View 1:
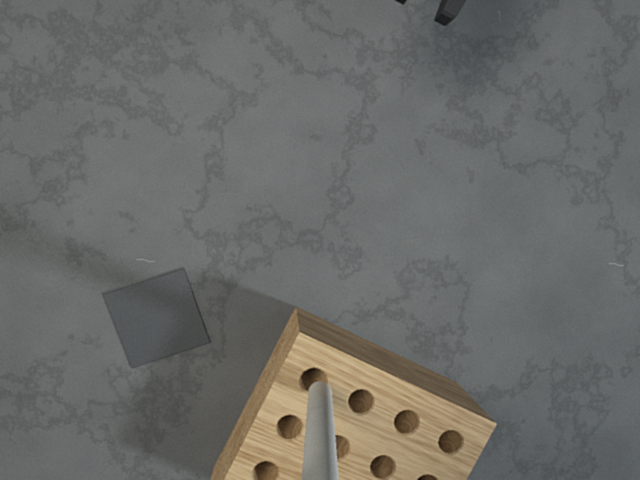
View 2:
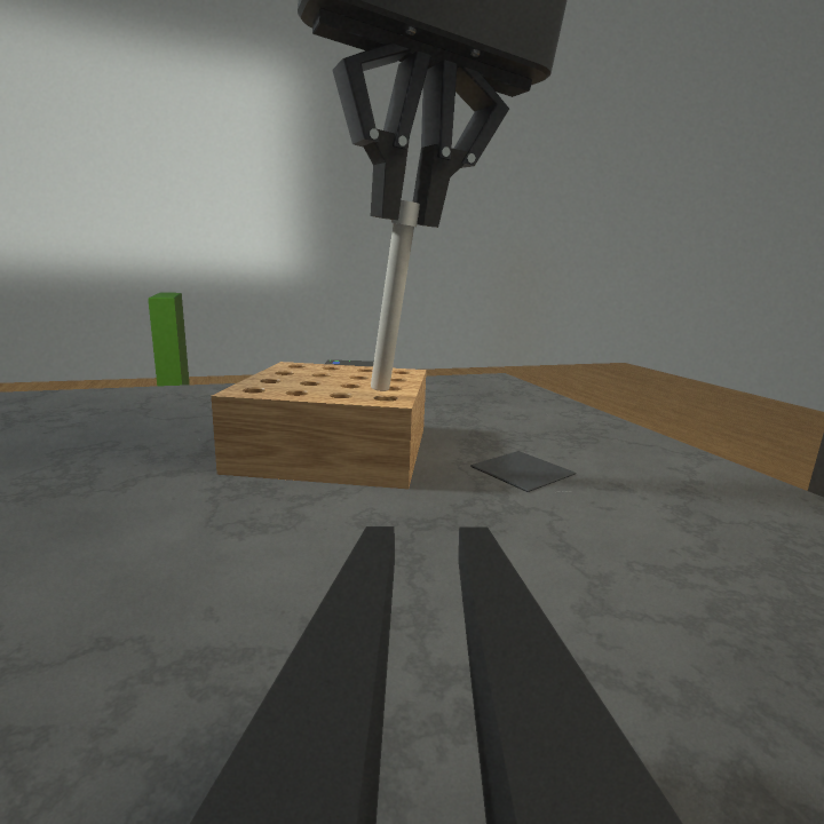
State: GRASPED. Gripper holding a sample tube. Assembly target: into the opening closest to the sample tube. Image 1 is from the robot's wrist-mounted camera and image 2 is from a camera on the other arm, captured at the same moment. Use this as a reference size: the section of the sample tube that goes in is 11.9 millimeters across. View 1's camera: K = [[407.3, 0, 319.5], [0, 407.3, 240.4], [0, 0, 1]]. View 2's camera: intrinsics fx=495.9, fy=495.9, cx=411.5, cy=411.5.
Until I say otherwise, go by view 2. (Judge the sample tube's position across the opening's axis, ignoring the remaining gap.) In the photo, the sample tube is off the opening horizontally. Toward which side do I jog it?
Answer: The right side
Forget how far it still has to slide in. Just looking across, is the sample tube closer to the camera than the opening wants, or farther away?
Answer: farther away
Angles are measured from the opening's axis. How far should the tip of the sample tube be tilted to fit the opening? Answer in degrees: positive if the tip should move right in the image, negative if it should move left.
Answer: +7°
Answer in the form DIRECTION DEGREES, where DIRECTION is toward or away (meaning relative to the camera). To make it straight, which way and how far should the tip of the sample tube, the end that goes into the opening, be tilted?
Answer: toward 4
